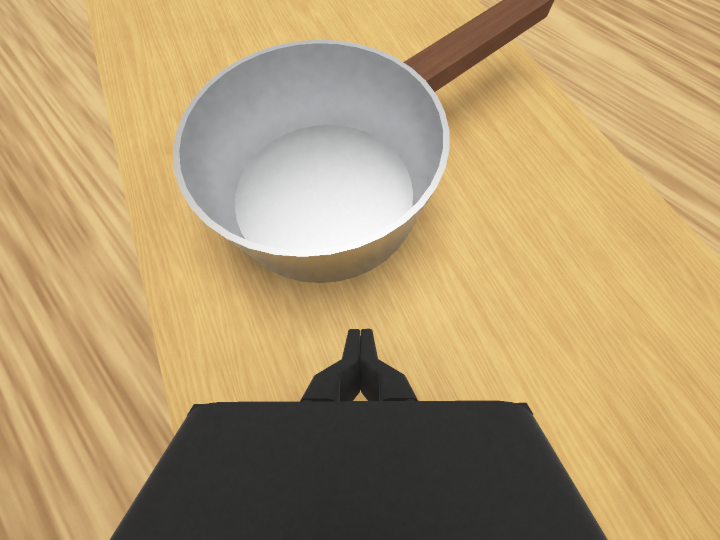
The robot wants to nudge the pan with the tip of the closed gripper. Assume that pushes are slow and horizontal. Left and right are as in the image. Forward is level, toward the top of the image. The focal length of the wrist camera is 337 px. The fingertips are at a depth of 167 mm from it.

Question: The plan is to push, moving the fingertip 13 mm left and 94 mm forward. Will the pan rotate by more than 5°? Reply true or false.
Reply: false
